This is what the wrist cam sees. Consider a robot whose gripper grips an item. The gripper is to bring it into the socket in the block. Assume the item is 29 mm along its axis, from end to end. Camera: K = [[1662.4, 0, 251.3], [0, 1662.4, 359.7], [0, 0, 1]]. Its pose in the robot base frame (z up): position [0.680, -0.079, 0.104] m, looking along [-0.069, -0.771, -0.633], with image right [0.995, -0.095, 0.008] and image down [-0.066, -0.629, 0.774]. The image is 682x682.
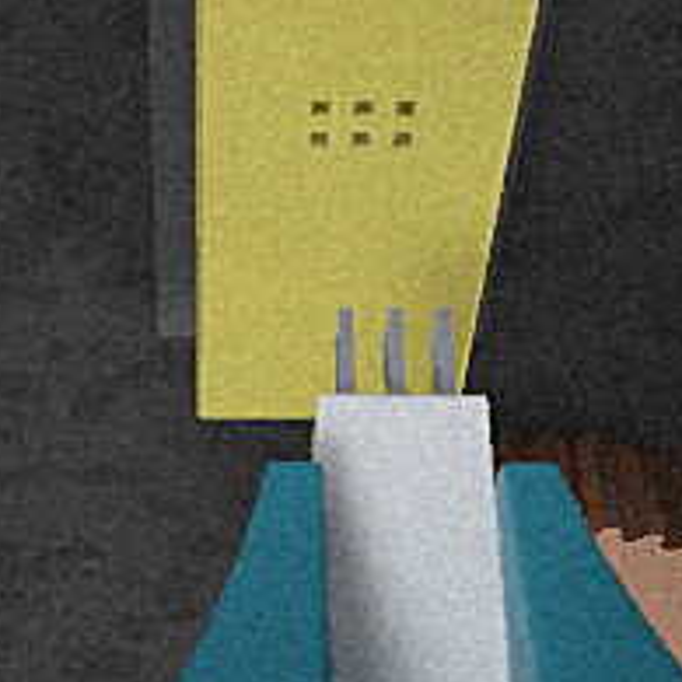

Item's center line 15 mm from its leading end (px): [401, 512]

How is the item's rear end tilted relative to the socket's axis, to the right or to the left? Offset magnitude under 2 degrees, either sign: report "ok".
ok
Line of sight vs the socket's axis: 42.9 degrees
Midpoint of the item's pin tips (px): [391, 324]
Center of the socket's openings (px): [361, 125]

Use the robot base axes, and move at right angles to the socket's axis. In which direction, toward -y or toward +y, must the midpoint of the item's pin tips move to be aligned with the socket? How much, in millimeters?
3 mm -y

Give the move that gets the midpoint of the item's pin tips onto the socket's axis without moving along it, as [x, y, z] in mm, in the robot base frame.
[-1.2, -2.7, 0.0]
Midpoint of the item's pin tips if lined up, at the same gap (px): [377, 348]

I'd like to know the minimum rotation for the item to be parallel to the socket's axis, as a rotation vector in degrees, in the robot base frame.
[-9, 1, 0]

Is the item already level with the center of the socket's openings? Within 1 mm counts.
No

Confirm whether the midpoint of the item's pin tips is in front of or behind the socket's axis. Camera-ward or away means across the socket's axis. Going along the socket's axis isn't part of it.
In front

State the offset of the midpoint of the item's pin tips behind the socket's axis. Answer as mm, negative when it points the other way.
-3
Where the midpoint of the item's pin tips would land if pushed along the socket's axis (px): [373, 100]
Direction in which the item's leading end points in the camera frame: [0.00, -0.87, 0.50]
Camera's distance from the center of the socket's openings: 14.0 cm

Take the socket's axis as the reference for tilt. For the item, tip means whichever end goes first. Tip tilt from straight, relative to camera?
9.3° toward the camera.

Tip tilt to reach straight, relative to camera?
9.3° away from the camera.
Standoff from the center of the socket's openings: 24 mm
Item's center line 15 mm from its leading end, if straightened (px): [405, 494]

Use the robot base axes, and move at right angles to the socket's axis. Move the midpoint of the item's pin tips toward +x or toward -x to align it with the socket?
-x
